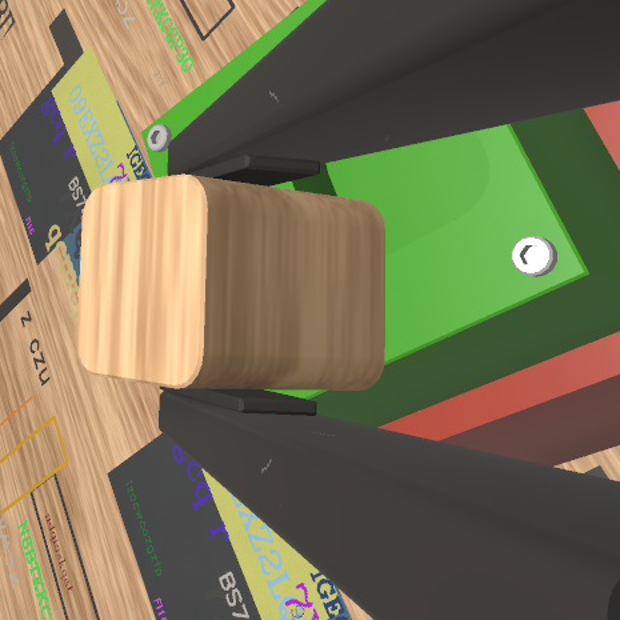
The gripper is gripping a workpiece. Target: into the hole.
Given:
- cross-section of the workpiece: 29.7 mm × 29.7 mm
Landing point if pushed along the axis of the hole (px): (372, 303)
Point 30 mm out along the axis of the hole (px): (267, 121)
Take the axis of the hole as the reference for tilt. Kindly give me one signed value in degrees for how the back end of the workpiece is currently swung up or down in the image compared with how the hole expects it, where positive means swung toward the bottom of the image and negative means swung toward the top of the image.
+4.4°
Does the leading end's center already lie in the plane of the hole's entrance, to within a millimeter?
No
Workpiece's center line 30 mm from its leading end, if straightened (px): (185, 271)
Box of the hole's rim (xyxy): [271, 22, 506, 285]
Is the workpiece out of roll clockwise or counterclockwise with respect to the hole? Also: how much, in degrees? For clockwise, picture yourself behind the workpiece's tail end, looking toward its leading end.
Clockwise, 26.4°
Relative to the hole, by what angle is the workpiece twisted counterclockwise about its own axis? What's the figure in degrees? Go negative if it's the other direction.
-26.4
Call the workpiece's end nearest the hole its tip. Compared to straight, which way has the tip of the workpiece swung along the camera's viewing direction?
Toward the camera
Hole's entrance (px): (375, 156)
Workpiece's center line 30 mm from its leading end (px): (169, 281)
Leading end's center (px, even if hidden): (311, 292)
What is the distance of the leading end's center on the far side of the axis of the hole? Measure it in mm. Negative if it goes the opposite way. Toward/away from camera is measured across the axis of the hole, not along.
-6.8
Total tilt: 7.0°
